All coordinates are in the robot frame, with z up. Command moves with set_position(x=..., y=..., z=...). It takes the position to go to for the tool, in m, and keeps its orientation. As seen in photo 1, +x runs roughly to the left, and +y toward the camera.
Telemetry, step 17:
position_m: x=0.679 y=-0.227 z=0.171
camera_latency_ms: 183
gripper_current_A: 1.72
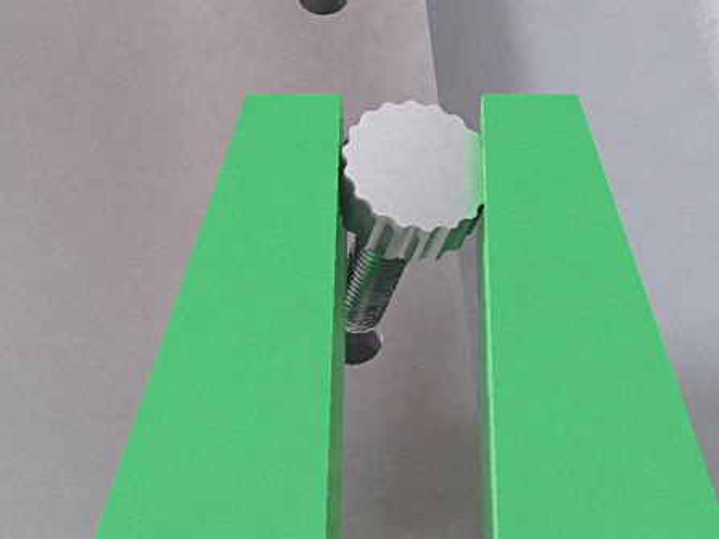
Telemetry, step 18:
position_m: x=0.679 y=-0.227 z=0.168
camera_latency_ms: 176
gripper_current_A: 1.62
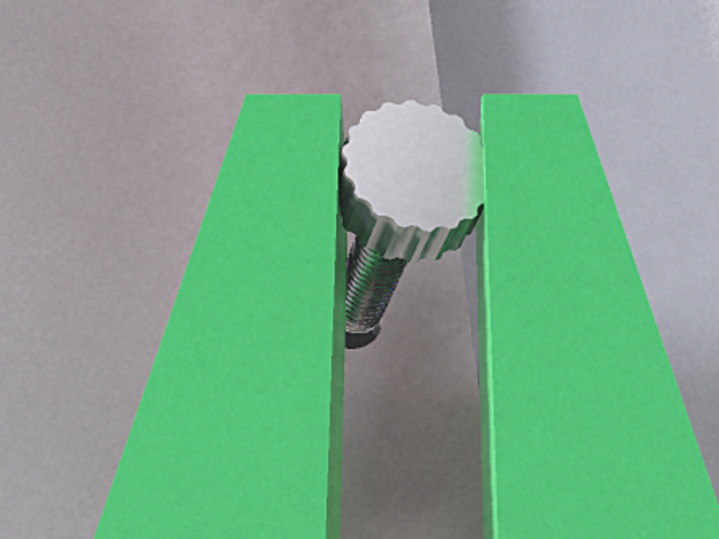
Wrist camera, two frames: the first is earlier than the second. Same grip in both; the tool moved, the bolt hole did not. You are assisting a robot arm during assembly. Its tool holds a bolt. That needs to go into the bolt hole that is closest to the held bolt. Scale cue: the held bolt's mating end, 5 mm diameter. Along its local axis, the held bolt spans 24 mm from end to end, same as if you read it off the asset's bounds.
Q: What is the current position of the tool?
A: x=0.679 y=-0.227 z=0.168

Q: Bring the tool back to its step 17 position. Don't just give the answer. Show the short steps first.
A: Now at x=0.679 y=-0.227 z=0.168
Move by x=0.000 y=0.000 z=0.003
x: 0.679 + 0.000 = 0.679
y: -0.227 + 0.000 = -0.227
z: 0.168 + 0.003 = 0.171
=> set_position(x=0.679, y=-0.227, z=0.171)

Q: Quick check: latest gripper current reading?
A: 1.62 A

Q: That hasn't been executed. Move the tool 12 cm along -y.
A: set_position(x=0.679, y=-0.347, z=0.168)
